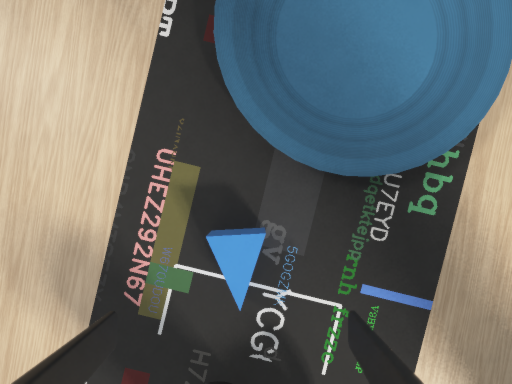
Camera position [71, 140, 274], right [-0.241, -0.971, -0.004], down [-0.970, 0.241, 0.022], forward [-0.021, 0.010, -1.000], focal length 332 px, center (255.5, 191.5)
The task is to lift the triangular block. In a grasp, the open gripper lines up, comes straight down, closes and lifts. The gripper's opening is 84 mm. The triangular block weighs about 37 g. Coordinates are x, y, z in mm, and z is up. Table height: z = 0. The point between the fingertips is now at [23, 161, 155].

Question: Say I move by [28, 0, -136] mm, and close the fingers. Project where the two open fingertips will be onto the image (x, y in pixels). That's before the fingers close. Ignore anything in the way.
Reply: [182, 216] and [291, 215]

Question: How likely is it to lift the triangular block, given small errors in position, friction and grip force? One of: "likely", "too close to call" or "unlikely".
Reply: unlikely

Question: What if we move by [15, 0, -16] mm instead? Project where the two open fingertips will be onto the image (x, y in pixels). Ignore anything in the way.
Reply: [124, 275] and [328, 274]

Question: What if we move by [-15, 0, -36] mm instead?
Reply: [157, 324] and [334, 324]

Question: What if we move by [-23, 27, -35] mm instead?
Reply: [104, 357] and [282, 356]

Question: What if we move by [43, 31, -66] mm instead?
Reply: [94, 216] and [243, 216]

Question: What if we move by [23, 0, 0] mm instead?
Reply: [101, 266] and [332, 265]
